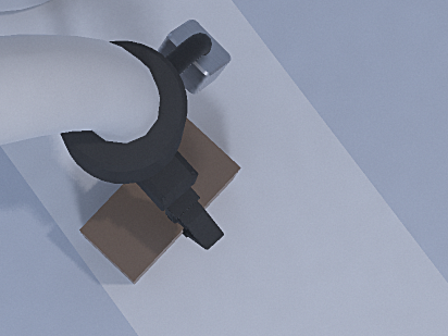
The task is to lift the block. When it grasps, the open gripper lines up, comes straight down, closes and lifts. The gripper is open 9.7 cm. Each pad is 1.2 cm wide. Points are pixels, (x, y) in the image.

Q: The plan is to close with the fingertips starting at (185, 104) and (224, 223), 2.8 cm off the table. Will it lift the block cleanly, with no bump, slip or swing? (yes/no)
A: no
